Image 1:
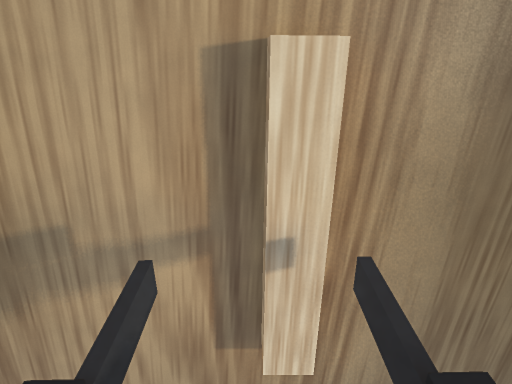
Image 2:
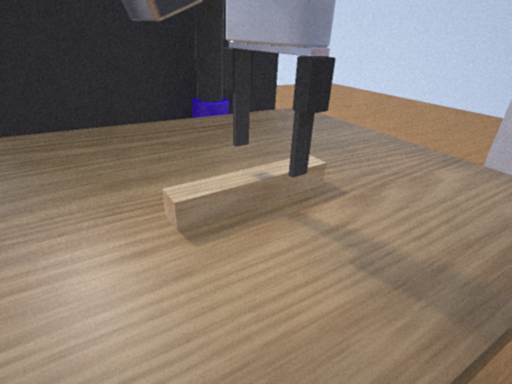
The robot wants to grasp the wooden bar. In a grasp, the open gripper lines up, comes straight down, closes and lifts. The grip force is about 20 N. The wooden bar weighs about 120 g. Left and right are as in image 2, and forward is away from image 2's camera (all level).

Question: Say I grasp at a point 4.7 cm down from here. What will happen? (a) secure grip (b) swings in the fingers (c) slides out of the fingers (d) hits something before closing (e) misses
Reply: a
